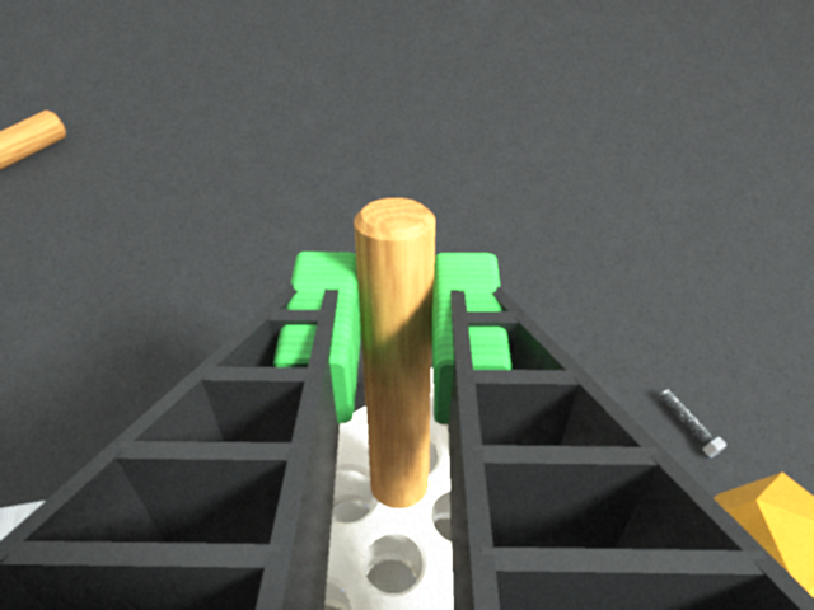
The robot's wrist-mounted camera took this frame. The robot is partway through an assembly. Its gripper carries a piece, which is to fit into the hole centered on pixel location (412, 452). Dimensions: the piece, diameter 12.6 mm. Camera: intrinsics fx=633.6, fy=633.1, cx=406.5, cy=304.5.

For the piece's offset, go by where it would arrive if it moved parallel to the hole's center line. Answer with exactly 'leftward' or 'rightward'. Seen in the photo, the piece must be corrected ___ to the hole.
rightward

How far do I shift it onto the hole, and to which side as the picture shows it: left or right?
1.8 mm to the right

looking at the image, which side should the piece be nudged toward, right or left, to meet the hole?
right

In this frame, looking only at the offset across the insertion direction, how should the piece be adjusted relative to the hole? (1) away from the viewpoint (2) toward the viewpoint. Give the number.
1

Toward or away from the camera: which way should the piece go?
Away from the camera

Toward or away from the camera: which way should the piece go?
Away from the camera

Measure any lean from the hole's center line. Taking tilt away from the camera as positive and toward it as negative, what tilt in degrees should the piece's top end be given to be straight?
-13°

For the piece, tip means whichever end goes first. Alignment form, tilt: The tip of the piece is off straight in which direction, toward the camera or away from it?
The tip is off straight by 13° toward the camera.

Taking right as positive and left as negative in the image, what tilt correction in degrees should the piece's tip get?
-5°

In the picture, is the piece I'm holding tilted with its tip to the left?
No
